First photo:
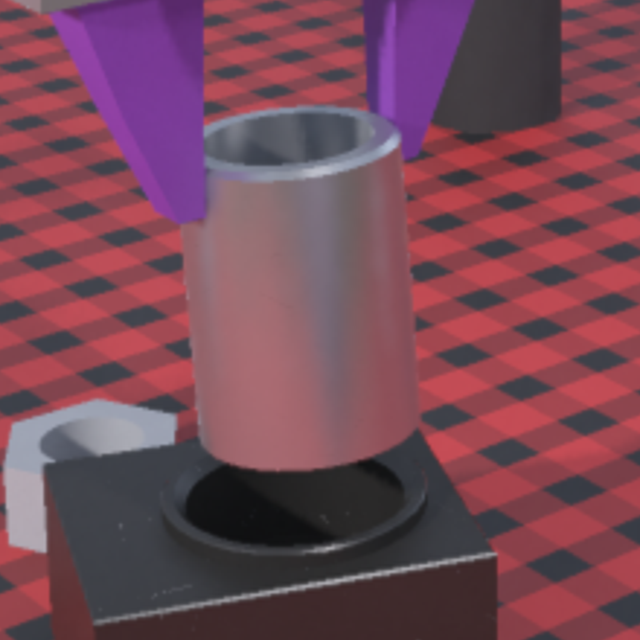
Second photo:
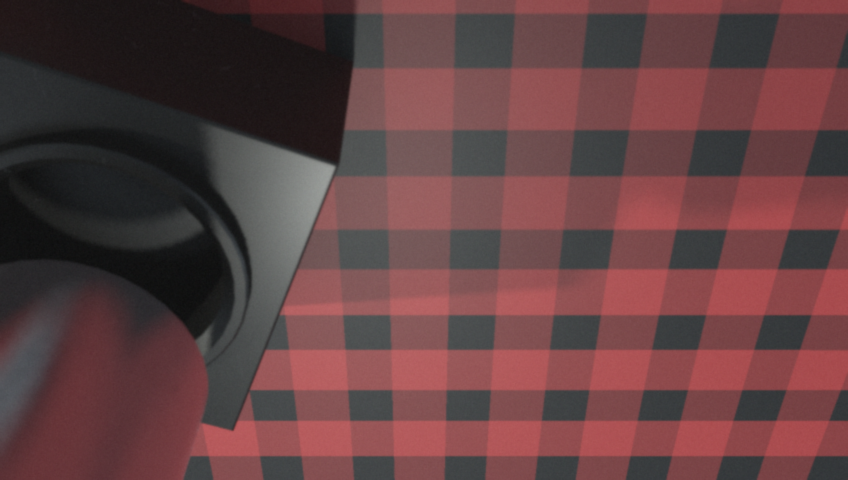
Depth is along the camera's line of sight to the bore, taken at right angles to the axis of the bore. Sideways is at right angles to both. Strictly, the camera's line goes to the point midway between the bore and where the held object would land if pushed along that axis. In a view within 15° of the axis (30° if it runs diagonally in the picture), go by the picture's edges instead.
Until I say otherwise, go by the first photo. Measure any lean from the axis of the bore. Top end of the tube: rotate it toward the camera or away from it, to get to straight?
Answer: Toward
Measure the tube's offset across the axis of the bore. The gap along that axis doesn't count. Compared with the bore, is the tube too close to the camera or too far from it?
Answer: Too close
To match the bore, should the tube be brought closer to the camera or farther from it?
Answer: Farther
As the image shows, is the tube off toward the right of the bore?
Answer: Yes
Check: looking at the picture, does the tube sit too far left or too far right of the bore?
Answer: Too far right
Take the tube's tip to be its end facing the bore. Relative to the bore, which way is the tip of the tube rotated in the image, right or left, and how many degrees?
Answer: Right, 3 degrees
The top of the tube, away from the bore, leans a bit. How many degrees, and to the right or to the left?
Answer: 3° to the left
